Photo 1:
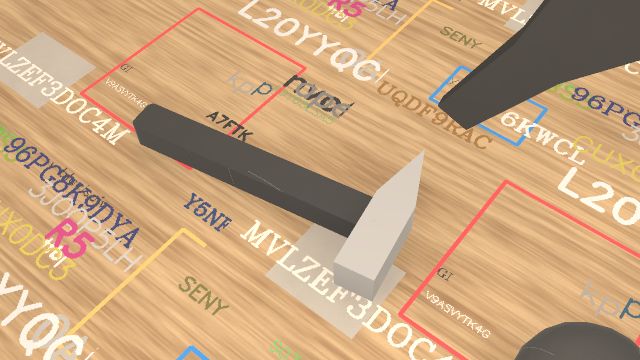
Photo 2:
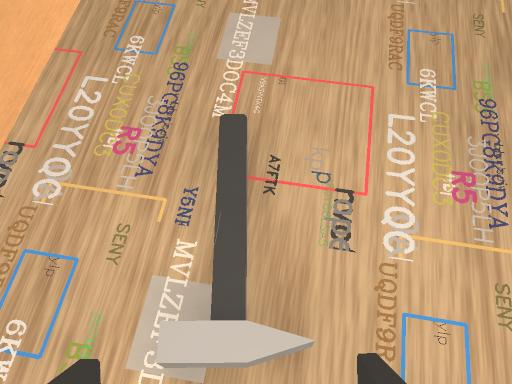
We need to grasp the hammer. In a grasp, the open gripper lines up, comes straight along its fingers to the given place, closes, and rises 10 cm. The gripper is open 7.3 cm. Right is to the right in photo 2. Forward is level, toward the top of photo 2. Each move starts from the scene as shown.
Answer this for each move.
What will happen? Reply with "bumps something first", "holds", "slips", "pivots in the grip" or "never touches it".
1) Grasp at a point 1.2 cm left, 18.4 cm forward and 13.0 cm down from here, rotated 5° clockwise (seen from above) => pivots in the grip
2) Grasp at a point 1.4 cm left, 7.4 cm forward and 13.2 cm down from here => holds
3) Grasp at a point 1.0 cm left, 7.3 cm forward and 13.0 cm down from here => holds
